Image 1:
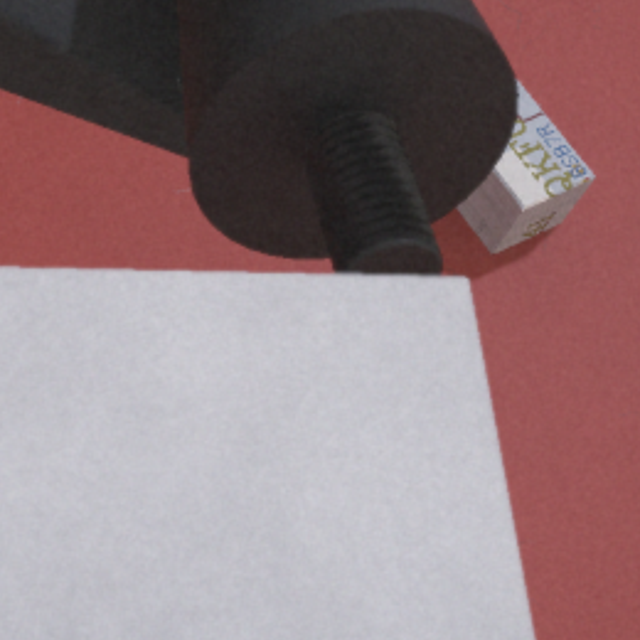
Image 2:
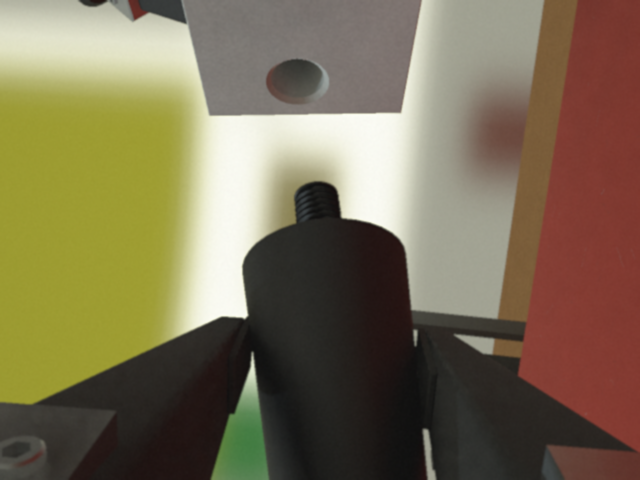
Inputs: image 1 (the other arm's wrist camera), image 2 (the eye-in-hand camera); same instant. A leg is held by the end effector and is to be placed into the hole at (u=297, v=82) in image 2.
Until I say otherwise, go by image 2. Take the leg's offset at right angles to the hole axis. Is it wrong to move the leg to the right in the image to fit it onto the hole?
Yes

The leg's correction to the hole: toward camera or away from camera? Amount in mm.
Toward camera, 13.3 mm.

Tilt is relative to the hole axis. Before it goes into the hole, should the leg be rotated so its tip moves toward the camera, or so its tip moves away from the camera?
It should be rotated so its tip moves toward the camera.

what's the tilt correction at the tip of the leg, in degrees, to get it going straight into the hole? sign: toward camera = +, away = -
+5°

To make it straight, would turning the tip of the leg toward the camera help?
Yes

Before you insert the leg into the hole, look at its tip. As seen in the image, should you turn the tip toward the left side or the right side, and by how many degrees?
The right side, 4 degrees

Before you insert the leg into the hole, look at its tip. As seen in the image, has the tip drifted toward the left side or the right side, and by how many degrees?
The left side, 4 degrees
